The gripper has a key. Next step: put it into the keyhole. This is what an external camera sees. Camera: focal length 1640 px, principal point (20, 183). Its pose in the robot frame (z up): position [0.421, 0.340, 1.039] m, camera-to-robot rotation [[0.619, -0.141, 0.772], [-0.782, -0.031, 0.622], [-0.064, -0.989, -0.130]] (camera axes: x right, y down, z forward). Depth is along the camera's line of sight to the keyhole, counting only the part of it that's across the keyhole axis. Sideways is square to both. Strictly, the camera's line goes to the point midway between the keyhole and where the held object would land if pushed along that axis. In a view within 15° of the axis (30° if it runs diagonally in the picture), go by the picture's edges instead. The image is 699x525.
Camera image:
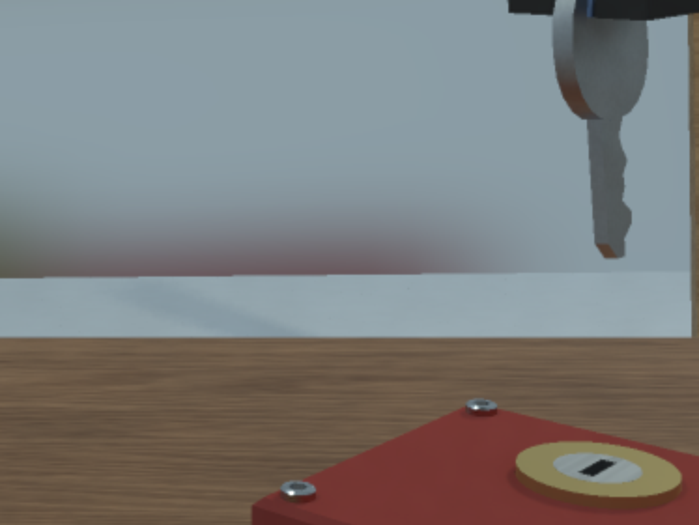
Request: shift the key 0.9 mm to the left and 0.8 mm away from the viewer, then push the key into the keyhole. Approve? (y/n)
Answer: No. Tilt the key's rear end 6.3° to the right and 3.0° toward the viewer, pivoting on its tip. Then make that move, and push it straight in.
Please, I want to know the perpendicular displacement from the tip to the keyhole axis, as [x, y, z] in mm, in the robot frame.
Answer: [0.5, 1.1, 0.1]
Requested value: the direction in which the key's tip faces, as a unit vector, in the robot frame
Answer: [-0.01, -0.05, -1.00]
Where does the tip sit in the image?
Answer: (614, 257)
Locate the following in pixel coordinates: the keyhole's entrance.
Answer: (597, 468)
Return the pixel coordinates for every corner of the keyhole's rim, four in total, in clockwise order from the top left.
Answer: (577, 472), (601, 459), (617, 463), (593, 476)
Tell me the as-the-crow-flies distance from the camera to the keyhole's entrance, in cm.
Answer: 30.4 cm
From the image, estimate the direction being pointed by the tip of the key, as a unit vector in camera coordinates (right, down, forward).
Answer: [0.10, 0.99, 0.10]
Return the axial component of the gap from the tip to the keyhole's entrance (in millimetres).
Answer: 37.5 mm
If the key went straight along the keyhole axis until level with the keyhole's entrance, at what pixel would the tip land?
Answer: (602, 470)
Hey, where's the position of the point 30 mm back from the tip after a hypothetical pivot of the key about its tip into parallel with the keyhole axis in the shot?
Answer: (625, 79)
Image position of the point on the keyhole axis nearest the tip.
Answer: (609, 255)
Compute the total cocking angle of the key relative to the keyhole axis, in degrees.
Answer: 7.0°
